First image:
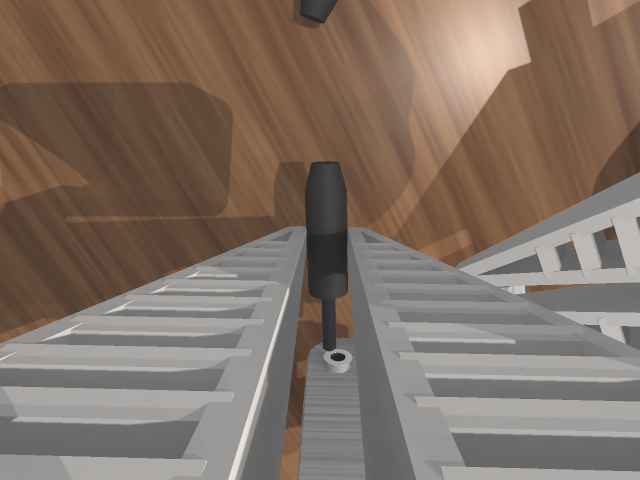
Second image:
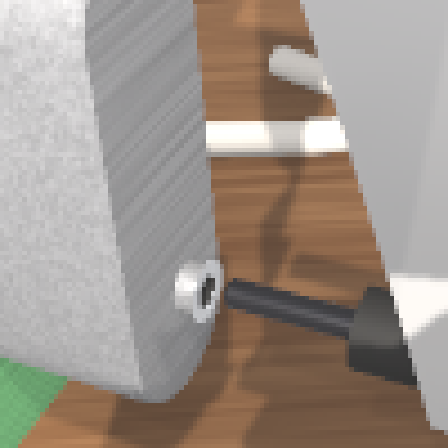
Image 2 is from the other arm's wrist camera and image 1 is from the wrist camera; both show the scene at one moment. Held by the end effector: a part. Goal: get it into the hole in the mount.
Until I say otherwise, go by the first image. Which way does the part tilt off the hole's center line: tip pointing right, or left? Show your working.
Tip at (329, 348)
50 mm back along its center line: (325, 174)
If it were straight, that would be at (333, 175)
The difference has a component of 8.0 px left
At about 3.97 px/mm, that's 8.0 / 3.97 = 2.0 mm
Its back end leans asin(2.0 / 50) = 2° that way, so its tip points right
Final answer: right
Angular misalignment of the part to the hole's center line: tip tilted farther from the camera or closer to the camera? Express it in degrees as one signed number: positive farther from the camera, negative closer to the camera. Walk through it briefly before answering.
Tip at (329, 348)
50 mm back along its center line: (325, 174)
If it were straight, that would be at (333, 175)
The difference has a component of 0.7 px farther from the camera
At about 0.65 px/mm, that's 0.7 / 0.65 = 1.1 mm
Its back end leans asin(1.1 / 50) = 1° that way, so its tip points closer to the camera
Final answer: -1
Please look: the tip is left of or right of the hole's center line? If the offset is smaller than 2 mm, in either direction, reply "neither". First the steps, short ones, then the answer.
Tip at (329, 348), hole at (337, 357)
Gap along the axis ≈ 1.7 mm
Pushed straight in, it lands at (329, 353)
Its miss has a component of 8.6 px left
Scale that way ≈ 3.48 px/mm
Offset = 8.6 / 3.48 = 2.5 mm
Final answer: left
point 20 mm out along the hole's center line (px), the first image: (339, 293)
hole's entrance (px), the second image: (206, 291)
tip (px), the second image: (228, 291)
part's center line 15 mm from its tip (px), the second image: (338, 321)
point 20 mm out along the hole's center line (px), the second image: (354, 332)
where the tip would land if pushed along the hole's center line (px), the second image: (216, 288)
